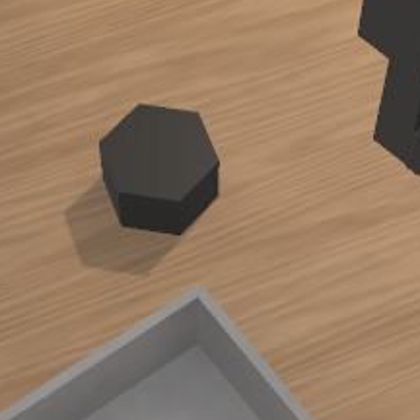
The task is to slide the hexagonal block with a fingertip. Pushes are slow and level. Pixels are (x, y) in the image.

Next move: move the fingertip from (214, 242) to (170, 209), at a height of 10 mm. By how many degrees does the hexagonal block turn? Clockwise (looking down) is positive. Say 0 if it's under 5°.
9
